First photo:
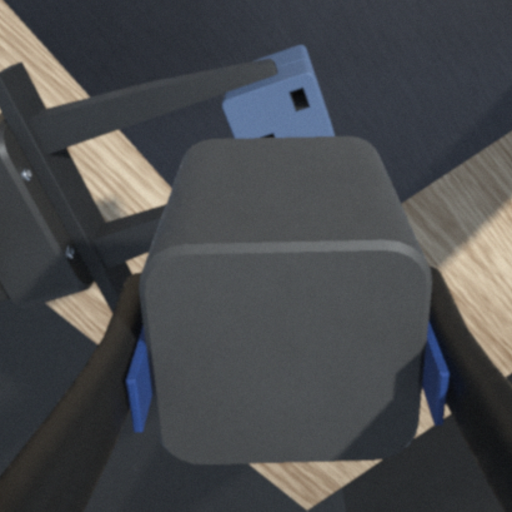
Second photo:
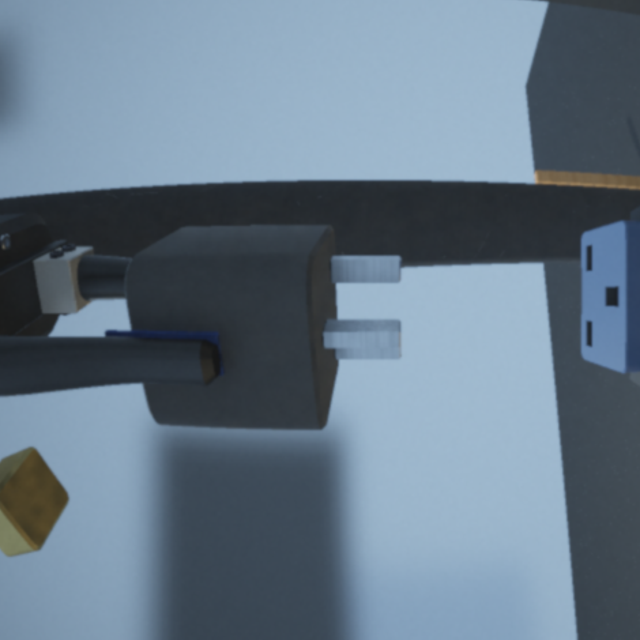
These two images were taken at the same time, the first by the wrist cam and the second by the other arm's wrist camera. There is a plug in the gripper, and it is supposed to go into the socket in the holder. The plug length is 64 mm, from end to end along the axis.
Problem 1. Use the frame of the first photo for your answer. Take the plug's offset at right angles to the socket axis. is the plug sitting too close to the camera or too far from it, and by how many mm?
too close to the camera, 6.1 mm
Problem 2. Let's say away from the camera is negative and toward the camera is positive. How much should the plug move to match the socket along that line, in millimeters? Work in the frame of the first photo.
-6.1 mm
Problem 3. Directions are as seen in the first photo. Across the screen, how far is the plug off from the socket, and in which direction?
1.6 mm to the left
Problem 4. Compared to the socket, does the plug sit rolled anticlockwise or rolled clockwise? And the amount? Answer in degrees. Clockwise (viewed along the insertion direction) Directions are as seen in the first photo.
clockwise, 18°
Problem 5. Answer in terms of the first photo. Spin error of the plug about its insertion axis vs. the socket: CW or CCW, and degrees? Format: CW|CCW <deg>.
CW 18
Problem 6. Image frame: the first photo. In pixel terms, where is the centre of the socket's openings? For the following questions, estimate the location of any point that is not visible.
(283, 136)
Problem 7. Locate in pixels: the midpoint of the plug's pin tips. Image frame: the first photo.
(280, 188)
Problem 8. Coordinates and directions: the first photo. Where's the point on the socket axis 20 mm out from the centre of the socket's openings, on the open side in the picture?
(285, 159)
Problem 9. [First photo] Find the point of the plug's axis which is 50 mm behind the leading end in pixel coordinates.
(285, 310)
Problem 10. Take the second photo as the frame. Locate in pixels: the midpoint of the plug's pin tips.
(400, 321)
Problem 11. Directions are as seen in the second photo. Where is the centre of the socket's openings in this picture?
(601, 296)
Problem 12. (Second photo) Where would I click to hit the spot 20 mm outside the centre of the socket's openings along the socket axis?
(530, 296)
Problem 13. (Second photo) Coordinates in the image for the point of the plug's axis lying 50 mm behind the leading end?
(213, 321)
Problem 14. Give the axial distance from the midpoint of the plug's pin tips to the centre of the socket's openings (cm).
5.38 cm
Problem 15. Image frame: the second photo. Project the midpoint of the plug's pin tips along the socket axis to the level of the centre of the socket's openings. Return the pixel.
(601, 319)
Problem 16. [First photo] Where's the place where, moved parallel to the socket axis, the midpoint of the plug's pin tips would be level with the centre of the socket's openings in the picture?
(278, 120)
